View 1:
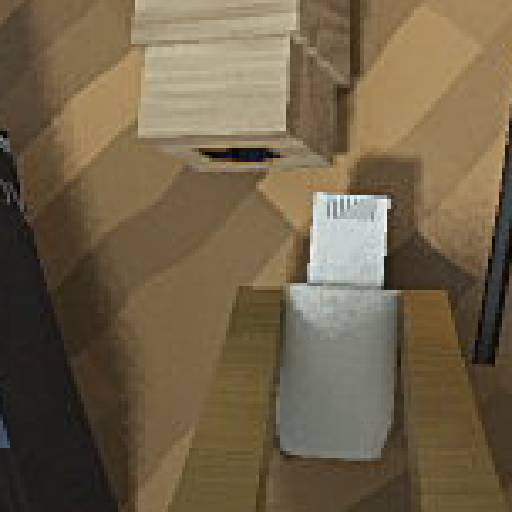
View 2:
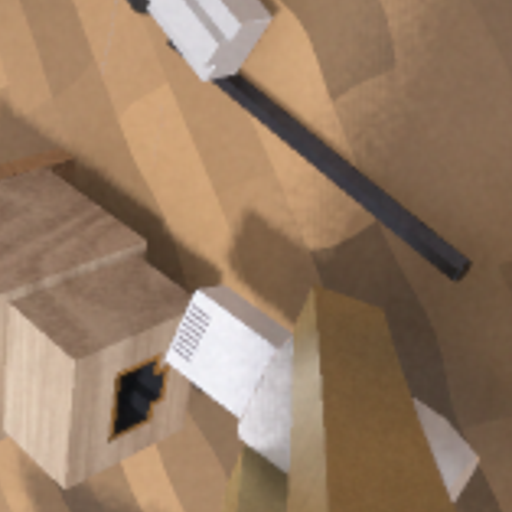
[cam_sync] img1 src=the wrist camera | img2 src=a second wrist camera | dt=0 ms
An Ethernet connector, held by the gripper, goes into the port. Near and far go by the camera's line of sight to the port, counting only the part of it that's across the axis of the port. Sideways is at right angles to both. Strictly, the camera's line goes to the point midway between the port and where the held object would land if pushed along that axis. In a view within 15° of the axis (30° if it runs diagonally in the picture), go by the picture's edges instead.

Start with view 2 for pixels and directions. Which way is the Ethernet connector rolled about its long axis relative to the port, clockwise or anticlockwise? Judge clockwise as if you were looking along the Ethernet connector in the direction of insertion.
clockwise
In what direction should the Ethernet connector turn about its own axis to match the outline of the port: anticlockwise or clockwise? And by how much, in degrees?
anticlockwise, 17 deg
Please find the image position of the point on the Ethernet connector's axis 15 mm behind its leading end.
(275, 382)
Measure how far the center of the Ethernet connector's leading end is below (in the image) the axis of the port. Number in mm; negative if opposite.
-14.2
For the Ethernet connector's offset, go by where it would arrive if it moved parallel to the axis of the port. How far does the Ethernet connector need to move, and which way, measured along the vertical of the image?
14.2 mm toward the bottom
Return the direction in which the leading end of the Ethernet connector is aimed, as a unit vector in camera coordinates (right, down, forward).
[-0.76, -0.46, 0.46]
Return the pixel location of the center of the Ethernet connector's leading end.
(193, 321)
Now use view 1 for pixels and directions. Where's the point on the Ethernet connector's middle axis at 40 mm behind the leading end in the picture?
(331, 436)
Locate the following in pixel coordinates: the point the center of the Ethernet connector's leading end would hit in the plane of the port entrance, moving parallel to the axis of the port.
(352, 150)
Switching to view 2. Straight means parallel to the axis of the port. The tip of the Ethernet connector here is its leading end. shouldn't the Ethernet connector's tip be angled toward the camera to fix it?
no
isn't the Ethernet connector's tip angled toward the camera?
yes
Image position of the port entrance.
(134, 398)
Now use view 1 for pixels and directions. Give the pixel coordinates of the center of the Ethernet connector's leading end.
(352, 196)
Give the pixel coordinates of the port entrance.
(239, 153)
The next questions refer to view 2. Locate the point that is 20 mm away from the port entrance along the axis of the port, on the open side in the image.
(227, 473)
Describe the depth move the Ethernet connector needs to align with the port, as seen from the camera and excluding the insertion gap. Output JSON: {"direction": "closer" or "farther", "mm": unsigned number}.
{"direction": "farther", "mm": 13.2}
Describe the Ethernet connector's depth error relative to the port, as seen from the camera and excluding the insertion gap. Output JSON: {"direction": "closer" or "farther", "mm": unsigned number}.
{"direction": "closer", "mm": 13.2}
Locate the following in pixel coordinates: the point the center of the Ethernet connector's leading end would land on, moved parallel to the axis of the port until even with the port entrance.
(155, 292)
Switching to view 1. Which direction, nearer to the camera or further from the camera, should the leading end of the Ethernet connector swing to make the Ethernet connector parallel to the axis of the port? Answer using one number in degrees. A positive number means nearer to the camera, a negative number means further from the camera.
-6
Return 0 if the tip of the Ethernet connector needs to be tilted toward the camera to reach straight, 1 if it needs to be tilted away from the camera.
1
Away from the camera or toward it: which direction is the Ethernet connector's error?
Toward the camera.
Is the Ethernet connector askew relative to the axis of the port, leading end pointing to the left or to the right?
right
